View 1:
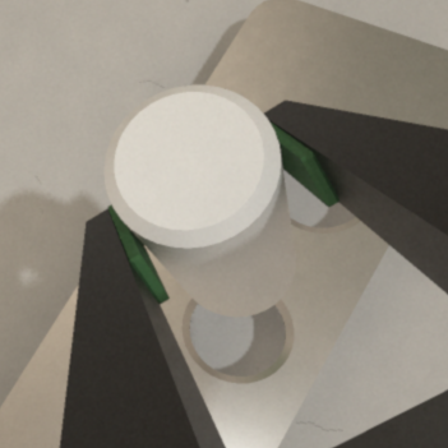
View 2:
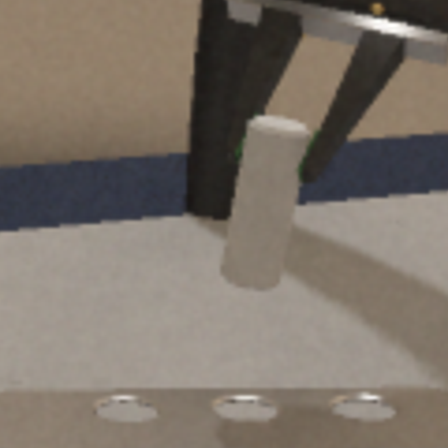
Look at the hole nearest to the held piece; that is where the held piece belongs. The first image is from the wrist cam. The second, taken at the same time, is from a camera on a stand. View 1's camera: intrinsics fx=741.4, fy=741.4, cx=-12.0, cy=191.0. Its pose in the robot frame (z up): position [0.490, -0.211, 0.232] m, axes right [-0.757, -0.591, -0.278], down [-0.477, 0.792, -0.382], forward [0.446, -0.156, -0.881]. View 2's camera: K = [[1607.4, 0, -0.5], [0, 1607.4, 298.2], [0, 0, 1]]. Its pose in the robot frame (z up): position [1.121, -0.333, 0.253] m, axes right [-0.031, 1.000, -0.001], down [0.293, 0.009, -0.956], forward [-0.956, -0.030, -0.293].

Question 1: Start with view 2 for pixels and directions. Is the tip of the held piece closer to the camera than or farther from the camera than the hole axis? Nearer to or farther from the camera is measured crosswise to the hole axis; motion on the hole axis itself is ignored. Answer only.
closer
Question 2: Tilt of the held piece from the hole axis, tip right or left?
left
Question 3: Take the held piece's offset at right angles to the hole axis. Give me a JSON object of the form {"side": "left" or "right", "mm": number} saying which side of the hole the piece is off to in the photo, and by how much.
{"side": "left", "mm": 1.2}
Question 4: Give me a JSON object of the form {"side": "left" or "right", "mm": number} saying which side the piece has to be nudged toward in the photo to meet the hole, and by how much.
{"side": "right", "mm": 1.2}
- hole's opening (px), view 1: (236,329)
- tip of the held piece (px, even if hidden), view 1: (235,262)
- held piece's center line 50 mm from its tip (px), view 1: (201,190)
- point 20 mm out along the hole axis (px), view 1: (238,311)
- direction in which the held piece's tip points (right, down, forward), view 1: [0.39, 0.30, 0.87]
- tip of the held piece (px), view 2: (249,281)
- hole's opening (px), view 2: (246,407)
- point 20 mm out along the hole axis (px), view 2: (248,360)
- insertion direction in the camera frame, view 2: [0.00, 0.96, 0.29]
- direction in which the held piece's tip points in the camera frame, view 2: [-0.13, 0.93, 0.34]
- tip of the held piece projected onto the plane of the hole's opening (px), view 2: (243,409)
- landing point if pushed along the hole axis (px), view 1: (232,320)
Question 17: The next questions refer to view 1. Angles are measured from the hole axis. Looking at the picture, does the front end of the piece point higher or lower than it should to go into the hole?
higher
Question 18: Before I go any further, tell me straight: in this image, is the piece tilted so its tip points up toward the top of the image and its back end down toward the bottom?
Yes
